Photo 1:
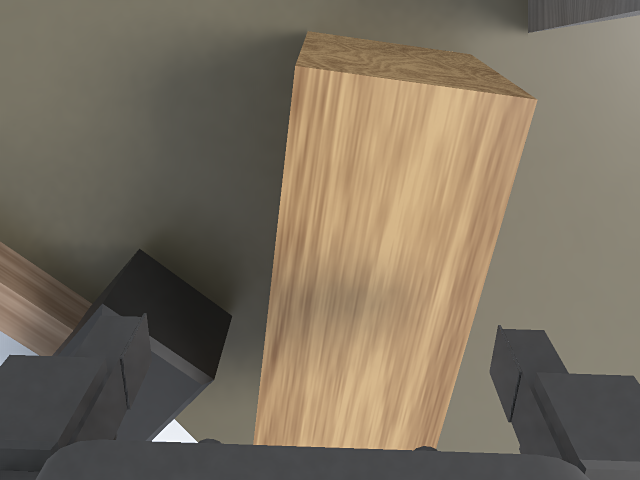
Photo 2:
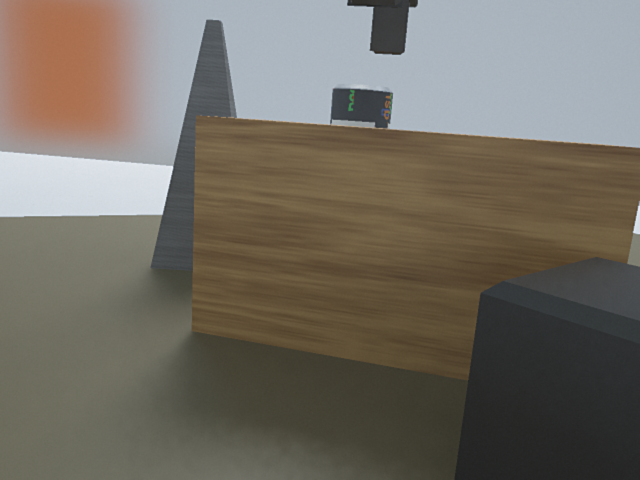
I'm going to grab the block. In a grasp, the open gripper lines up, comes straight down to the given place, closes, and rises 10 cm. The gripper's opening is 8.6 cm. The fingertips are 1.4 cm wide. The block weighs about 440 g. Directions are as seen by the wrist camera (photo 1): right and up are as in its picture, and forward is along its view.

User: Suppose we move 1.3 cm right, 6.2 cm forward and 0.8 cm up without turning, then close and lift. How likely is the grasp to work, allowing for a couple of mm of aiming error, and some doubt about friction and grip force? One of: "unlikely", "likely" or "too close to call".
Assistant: likely
